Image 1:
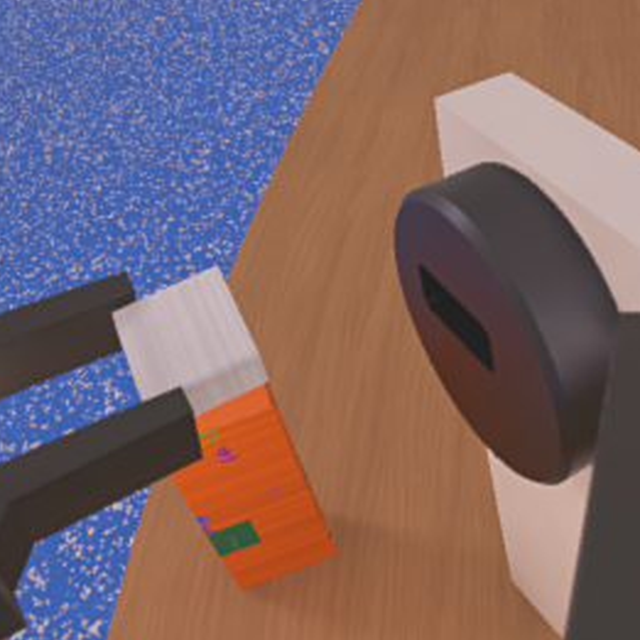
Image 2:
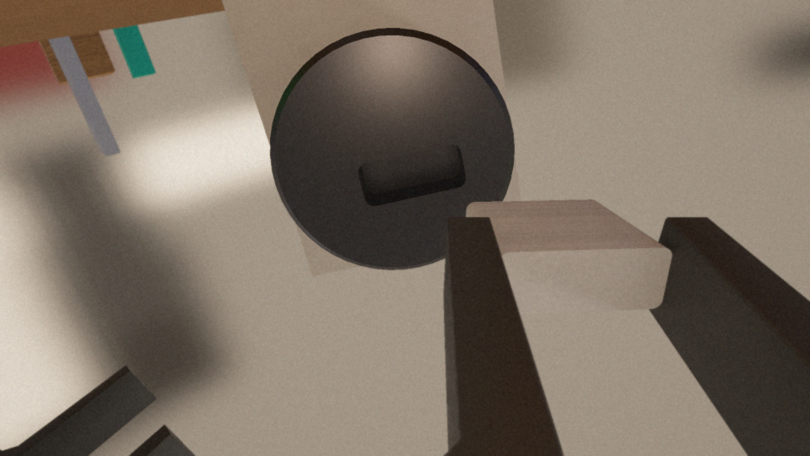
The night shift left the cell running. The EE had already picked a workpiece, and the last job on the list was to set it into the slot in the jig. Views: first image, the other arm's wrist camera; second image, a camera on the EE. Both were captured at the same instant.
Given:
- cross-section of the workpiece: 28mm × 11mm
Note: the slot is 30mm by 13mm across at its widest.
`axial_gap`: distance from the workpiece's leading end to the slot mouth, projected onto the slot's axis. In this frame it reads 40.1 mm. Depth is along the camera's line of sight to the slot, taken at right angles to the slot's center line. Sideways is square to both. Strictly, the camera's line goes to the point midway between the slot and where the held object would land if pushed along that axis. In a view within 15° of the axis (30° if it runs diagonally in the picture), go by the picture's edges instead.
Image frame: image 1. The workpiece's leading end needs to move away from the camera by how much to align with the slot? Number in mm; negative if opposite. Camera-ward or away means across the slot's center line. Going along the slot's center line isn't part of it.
-13.8
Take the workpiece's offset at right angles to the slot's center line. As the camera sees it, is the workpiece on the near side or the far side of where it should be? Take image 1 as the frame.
the far side
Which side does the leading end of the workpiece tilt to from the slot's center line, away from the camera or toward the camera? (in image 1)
Toward
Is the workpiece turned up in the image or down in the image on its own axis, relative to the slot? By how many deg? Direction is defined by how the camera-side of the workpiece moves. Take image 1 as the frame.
Down, 13 degrees
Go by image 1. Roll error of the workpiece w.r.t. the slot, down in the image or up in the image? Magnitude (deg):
Down, 13 degrees
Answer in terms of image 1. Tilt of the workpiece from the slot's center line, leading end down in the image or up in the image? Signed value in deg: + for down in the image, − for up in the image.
2
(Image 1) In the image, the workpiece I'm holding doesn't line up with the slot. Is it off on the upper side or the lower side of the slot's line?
upper
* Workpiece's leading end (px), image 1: (241, 322)
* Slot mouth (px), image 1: (454, 317)
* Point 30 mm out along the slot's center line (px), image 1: (330, 380)
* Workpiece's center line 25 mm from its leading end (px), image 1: (138, 370)
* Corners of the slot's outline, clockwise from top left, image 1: (417, 259), (489, 332), (495, 378), (425, 304)
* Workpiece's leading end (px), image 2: (531, 225)
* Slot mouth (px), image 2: (412, 175)
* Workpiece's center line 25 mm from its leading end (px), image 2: (580, 279)
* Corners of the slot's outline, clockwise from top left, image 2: (355, 165), (459, 142), (467, 185), (367, 208)
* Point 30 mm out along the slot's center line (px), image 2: (417, 209)
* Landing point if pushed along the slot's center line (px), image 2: (493, 176)
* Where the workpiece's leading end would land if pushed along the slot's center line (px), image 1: (401, 246)
